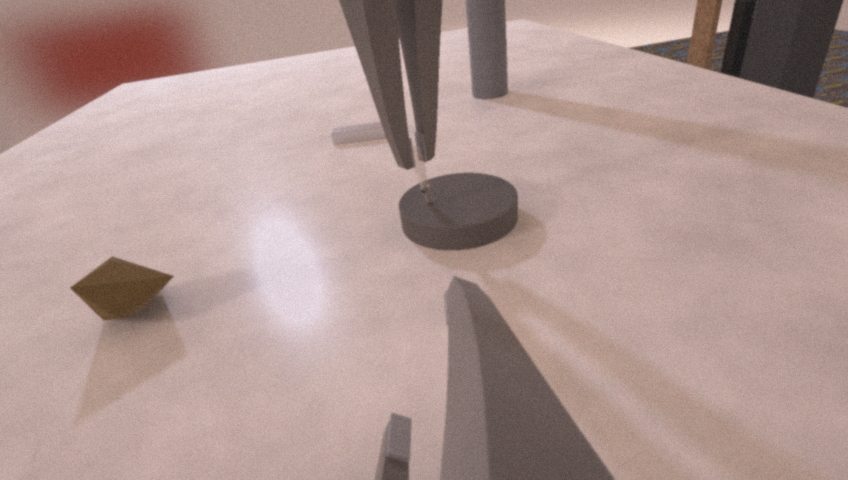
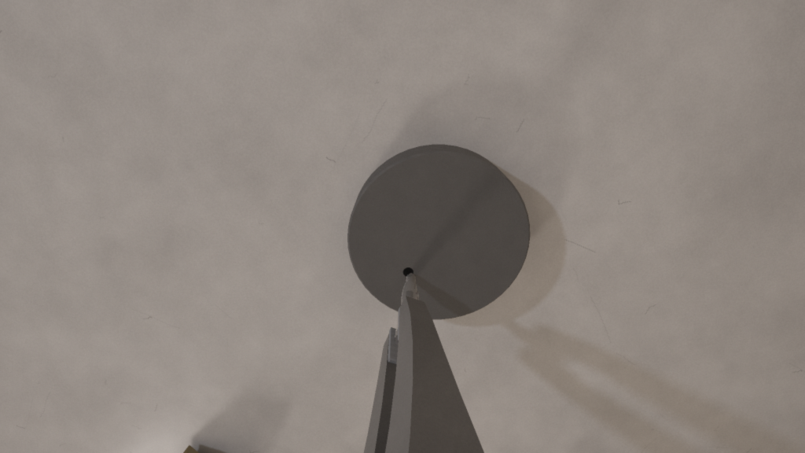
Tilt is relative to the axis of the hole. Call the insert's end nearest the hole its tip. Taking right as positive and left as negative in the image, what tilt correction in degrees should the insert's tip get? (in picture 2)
-4.9°
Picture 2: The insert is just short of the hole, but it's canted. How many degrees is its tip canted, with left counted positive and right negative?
-4.9°
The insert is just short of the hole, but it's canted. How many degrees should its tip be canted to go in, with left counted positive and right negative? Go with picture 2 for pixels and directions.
+4.9°
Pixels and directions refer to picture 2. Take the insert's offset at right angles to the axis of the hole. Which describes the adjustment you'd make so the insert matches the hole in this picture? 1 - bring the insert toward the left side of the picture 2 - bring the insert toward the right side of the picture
1
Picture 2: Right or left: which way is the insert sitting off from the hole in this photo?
right
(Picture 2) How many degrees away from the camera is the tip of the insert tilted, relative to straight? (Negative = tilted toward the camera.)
-6.1°
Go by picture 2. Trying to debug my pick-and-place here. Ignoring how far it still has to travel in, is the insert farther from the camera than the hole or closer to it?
Farther
